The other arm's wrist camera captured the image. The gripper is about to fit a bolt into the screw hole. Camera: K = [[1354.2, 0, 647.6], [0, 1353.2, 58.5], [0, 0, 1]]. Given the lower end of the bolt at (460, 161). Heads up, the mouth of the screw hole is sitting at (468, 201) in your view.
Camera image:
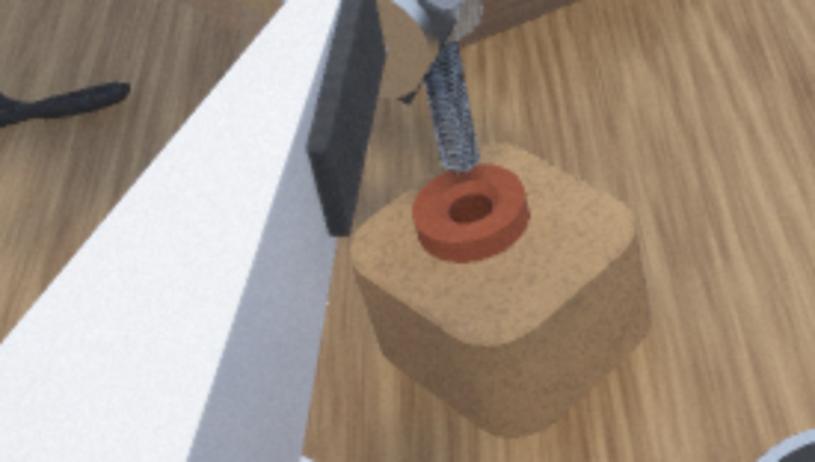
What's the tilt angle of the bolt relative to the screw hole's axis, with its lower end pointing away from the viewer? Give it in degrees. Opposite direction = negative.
-1.1
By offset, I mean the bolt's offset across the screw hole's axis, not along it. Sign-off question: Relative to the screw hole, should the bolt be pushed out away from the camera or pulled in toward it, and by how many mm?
In toward the camera, 8.1 mm
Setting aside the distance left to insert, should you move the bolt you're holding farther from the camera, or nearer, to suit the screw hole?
Nearer
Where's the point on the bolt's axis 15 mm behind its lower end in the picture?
(448, 101)
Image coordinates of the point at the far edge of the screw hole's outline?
(464, 187)
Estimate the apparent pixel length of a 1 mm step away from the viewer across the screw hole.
3.3
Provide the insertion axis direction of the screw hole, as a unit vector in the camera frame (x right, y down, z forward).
[0.12, 0.80, 0.59]
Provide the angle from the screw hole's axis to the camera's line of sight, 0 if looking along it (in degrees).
49.4
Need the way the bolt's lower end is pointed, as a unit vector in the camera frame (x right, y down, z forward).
[0.08, 0.82, 0.57]
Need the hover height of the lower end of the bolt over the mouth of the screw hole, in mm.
4.0
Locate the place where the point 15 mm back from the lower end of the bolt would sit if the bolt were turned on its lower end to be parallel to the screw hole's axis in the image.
(445, 103)
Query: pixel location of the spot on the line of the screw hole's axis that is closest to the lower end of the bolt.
(464, 186)
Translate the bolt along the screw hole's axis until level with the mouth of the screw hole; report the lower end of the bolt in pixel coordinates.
(464, 175)
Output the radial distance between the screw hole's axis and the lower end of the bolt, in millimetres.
8.1
